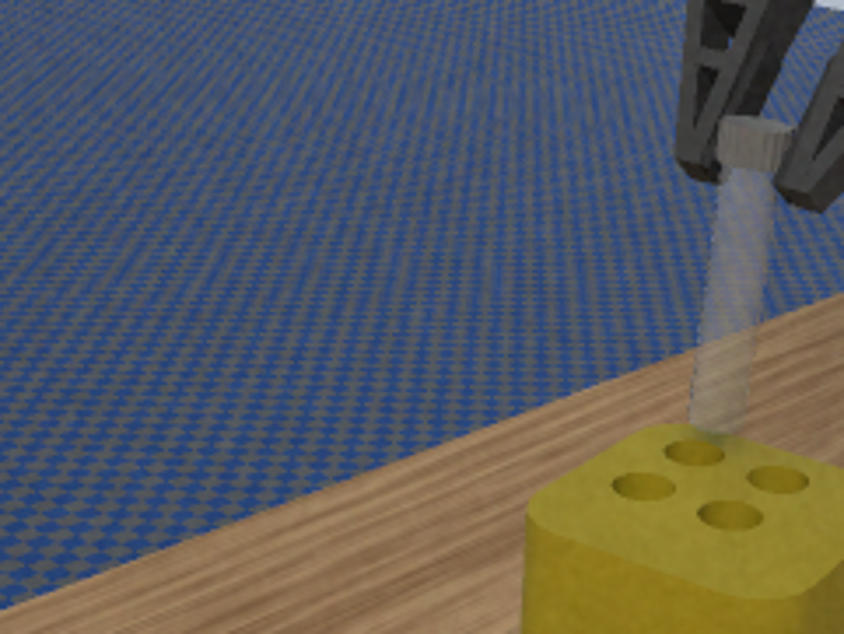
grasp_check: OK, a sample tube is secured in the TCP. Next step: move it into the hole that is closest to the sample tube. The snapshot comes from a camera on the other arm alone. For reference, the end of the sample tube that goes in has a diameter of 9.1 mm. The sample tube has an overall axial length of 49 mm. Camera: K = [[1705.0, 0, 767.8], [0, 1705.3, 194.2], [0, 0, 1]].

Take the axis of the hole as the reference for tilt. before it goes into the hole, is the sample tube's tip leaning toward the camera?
yes

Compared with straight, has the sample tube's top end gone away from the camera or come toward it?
Away

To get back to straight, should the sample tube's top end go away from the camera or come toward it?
Toward

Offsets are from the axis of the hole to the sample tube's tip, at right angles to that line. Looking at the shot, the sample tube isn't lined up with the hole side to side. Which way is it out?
Right

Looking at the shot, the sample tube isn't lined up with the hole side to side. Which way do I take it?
Left

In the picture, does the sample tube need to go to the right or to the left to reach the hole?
It needs to go to the left.

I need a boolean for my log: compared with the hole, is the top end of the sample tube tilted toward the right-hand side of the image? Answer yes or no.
yes
